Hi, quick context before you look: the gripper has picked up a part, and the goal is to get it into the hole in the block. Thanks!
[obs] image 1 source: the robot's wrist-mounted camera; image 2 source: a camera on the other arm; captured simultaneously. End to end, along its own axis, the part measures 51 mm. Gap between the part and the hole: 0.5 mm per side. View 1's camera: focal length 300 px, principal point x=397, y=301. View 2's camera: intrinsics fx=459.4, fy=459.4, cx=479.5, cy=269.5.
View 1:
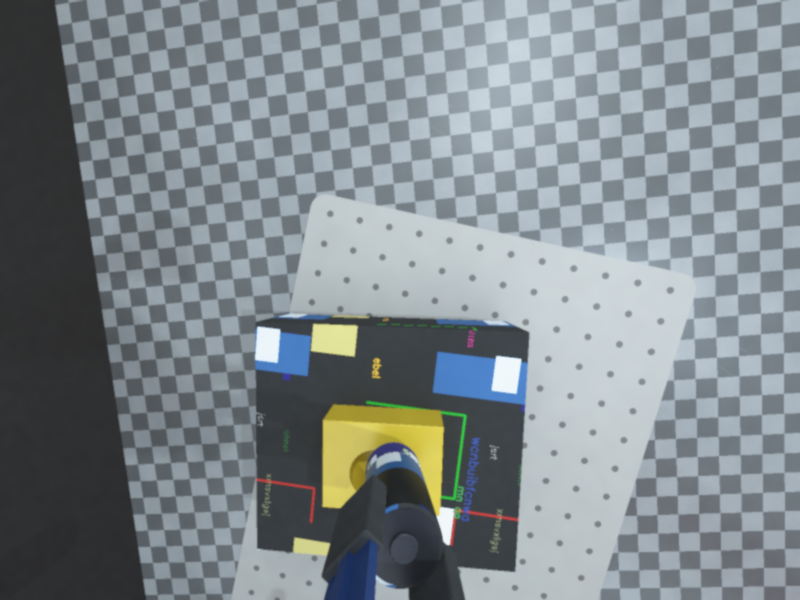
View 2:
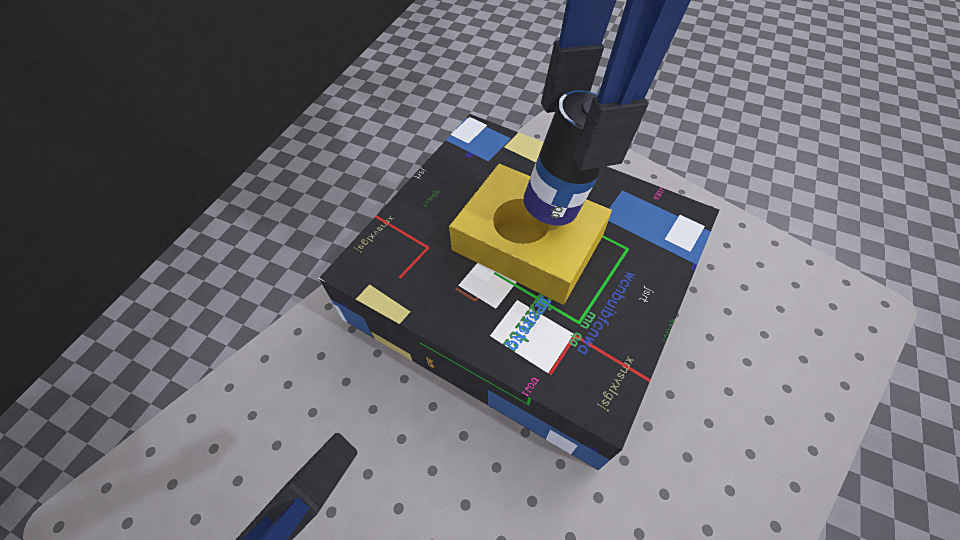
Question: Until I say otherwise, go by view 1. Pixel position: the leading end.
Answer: x=392, y=469

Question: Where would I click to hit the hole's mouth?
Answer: x=375, y=475

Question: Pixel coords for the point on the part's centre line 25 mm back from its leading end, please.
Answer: x=397, y=500

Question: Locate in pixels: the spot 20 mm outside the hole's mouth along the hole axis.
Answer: x=368, y=504

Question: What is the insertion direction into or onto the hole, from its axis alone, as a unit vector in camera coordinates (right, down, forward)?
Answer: [0.07, -0.07, 1.00]

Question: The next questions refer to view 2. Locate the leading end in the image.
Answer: x=550, y=204

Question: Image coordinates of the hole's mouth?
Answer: x=521, y=220

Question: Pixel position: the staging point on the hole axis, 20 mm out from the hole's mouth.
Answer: x=524, y=190

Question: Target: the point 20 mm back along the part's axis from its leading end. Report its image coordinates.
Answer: x=565, y=171

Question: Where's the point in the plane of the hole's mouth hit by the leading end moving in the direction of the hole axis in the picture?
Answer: x=548, y=215

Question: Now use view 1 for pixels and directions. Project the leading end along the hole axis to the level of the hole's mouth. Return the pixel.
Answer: x=394, y=459

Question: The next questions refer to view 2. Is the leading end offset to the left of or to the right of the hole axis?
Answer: Right

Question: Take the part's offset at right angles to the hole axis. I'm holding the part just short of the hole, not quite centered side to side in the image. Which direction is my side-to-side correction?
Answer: Leftward.

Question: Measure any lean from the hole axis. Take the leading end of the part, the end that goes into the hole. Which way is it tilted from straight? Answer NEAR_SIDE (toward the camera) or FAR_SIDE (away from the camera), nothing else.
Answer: NEAR_SIDE

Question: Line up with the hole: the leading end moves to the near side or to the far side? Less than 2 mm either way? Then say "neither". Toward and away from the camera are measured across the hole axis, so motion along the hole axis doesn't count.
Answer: Near side

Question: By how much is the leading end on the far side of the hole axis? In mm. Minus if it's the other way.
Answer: +5.1
